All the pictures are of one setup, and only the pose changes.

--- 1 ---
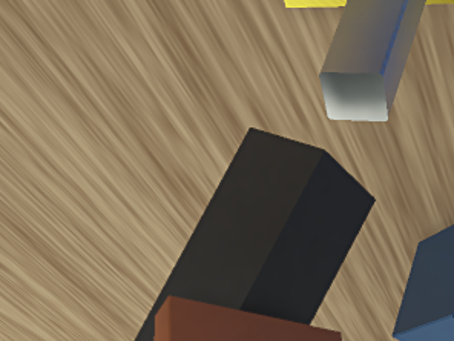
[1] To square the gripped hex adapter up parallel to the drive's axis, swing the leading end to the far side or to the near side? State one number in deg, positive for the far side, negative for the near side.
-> 15
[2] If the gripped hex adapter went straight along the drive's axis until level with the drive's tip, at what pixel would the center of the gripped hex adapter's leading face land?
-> (330, 100)
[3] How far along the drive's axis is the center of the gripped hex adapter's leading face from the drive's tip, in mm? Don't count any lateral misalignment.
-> 14 mm

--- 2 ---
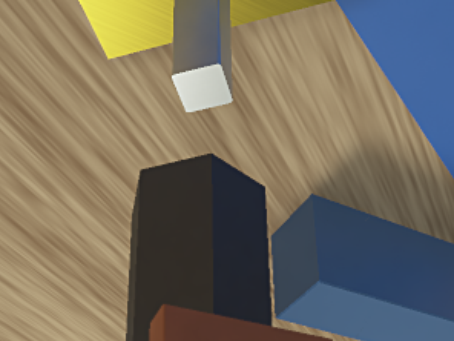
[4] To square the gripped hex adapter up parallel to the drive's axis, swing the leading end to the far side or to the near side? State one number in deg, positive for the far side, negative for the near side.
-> 1
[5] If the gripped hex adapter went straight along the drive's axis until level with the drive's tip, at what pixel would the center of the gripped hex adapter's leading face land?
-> (197, 70)
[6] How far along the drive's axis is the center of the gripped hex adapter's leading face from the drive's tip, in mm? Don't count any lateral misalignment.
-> 30 mm

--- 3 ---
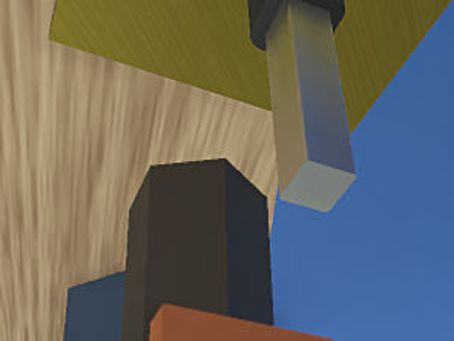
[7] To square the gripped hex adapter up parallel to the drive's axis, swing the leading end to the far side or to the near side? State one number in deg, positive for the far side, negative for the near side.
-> 2
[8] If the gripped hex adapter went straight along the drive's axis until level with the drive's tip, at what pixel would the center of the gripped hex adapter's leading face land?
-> (197, 199)
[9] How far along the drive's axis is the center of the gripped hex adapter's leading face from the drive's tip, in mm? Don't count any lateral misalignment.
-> 1 mm

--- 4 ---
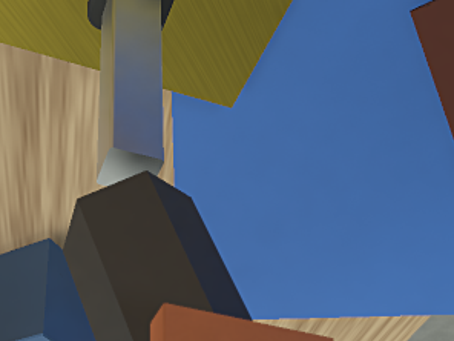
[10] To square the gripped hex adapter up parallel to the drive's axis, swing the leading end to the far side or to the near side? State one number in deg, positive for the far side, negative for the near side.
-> -5
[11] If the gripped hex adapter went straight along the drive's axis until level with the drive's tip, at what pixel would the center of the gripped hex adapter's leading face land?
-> (127, 179)
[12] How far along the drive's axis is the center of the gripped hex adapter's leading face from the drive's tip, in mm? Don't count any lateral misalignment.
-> 9 mm

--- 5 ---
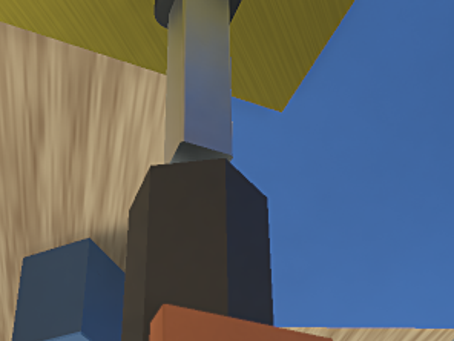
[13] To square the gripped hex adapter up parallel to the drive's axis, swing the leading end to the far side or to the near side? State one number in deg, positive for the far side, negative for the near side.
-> 0
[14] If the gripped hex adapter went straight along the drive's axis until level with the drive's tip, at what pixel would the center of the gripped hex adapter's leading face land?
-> (197, 166)
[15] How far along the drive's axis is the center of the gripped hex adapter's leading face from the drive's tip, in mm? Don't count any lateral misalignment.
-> 8 mm
